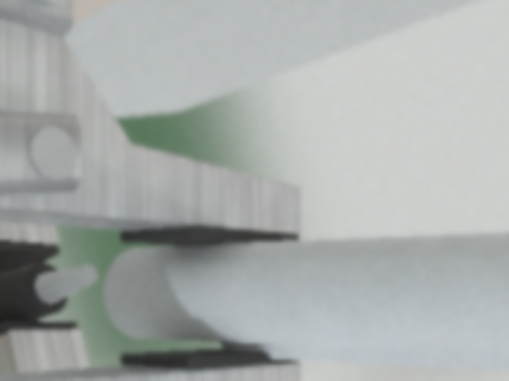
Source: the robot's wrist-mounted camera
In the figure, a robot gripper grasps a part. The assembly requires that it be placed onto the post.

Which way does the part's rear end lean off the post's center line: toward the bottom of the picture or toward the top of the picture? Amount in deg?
11 deg down
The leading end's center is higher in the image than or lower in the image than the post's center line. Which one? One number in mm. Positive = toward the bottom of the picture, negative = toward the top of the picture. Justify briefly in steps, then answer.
Leading end at (140, 293), post at (90, 273)
Gap along the axis ≈ 6.2 mm
Pushed straight on, it lands at (102, 305)
Its miss has a component of 33.6 px toward the bottom of the picture
Scale that way ≈ 8.24 px/mm
Offset = 33.6 / 8.24 = 4.1 mm
Answer: 4.1
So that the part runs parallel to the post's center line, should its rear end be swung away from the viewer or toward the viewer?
away
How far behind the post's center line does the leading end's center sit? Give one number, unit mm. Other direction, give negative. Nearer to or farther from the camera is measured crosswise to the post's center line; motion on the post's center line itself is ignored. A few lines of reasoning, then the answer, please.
Leading end at (140, 293), post at (90, 273)
Gap along the axis ≈ 6.2 mm
Pushed straight on, it lands at (102, 305)
Its miss has a component of 0.6 px away from the viewer
Scale that way ≈ 5.81 px/mm
Offset = 0.6 / 5.81 = 0.1 mm
Answer: 0.1
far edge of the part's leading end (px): (174, 283)
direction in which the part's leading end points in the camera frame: [-0.82, 0.00, 0.58]
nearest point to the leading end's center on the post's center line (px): (128, 261)
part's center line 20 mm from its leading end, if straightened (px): (274, 250)
